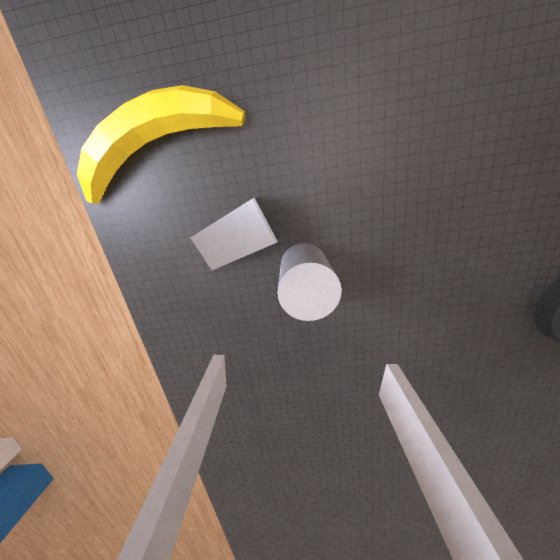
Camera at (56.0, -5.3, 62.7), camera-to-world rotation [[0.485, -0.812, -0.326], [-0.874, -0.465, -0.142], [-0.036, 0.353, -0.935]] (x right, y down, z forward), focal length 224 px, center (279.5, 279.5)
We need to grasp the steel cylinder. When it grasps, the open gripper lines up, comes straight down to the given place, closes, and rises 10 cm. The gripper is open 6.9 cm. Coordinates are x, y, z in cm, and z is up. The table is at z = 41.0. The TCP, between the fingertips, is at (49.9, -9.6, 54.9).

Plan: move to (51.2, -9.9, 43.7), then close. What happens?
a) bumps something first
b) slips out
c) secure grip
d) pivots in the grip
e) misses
c

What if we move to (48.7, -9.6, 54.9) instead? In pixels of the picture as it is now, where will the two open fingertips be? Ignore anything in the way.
(215, 387) and (365, 395)

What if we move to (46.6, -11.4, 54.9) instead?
(232, 428) and (369, 436)
